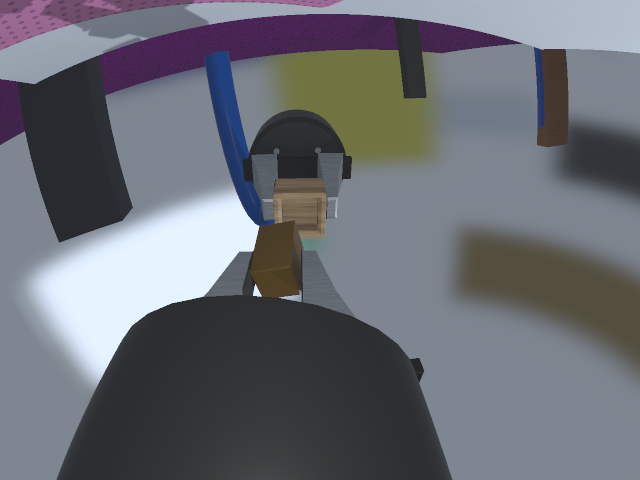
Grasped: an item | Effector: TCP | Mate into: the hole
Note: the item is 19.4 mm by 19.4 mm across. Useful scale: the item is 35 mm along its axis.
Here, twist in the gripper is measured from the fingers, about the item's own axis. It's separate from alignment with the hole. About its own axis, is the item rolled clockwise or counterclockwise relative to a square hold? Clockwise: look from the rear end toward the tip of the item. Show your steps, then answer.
Across its tip, its midline runs from (266, 239) to (298, 233)
Square in the fingers, that would run from (265, 236) to (298, 236)
So it's rolled about 13° counterclockwise
Final answer: Counterclockwise
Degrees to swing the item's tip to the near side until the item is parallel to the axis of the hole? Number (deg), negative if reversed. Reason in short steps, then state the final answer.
If it were straight, the item would be seen about 33° from end-on
It's seen about 39° from end-on
Its rear end leans 39 - 33 = 6° to the far side, so its tip points to the near side
Final answer: -6
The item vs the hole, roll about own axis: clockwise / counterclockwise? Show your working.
Across its tip, its midline runs from (266, 239) to (298, 233)
Matched to the hole, that would run from (265, 236) to (298, 236)
So it's rolled about 13° counterclockwise
Final answer: Counterclockwise
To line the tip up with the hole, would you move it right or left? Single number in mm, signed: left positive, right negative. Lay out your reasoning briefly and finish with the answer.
Tip at (282, 236), hole at (300, 217)
Gap along the axis ≈ 20.0 mm
Pushed straight in, it lands at (283, 218)
Its miss has a component of 16.2 px left
Scale that way ≈ 1.67 px/mm
Offset = 16.2 / 1.67 = 9.7 mm
Final answer: -9.7
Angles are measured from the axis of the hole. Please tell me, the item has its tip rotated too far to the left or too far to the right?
Too far to the right.
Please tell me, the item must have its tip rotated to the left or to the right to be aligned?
To the left.
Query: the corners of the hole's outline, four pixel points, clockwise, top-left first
(281, 201), (318, 200), (317, 232), (282, 232)
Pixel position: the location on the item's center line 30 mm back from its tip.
(277, 276)
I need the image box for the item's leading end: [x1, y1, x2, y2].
[261, 220, 302, 251]
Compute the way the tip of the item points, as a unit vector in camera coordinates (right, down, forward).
[-0.02, -0.62, 0.79]
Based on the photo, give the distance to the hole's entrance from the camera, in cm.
17.7 cm
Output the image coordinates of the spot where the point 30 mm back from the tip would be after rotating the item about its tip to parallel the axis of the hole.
(279, 272)
